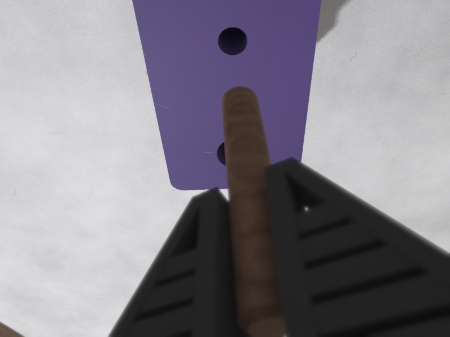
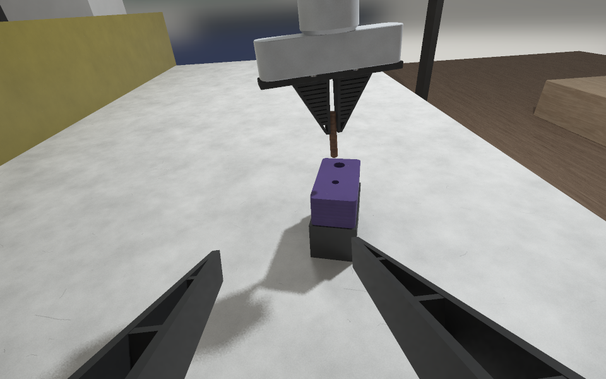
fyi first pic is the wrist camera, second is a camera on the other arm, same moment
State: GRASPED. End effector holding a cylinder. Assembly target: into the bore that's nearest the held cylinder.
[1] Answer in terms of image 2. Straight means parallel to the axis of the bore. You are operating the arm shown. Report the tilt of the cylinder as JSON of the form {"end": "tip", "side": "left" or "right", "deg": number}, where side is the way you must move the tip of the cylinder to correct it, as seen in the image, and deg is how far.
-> {"end": "tip", "side": "left", "deg": 3}

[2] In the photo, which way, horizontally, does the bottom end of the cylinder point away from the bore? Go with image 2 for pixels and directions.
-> Right

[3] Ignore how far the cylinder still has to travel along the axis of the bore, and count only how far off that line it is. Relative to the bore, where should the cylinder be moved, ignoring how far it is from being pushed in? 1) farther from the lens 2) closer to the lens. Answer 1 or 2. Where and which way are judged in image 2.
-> 1

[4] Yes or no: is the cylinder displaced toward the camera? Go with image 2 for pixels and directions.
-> Yes

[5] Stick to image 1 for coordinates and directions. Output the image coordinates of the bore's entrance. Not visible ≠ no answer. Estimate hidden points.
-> (232,41)

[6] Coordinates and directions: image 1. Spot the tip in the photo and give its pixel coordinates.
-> (239,99)

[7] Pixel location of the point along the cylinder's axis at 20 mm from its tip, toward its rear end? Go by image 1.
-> (249,172)

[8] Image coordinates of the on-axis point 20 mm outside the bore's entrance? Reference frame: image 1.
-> (234,84)

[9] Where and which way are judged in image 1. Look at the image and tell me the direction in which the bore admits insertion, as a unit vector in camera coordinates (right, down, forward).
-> [0.00, -0.69, 0.72]

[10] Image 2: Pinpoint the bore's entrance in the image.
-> (335,182)

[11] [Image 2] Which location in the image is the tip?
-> (334,156)

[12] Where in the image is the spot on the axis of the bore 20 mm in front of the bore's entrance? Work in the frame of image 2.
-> (335,164)

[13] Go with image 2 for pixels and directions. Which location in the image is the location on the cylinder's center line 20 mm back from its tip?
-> (333,137)

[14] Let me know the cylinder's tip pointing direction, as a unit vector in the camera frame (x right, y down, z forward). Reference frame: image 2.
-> [0.11, 0.84, 0.54]

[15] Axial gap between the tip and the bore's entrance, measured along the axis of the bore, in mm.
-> 29.3 mm

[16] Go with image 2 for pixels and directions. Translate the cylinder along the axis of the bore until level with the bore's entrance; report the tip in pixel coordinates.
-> (334,183)

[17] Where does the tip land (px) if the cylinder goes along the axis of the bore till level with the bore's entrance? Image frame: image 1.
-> (236,33)

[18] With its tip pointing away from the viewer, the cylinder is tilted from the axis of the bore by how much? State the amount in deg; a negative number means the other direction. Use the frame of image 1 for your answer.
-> +1

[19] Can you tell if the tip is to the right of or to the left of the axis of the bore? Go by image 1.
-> Right

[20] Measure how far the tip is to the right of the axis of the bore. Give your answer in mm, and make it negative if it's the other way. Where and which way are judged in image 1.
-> +0.9
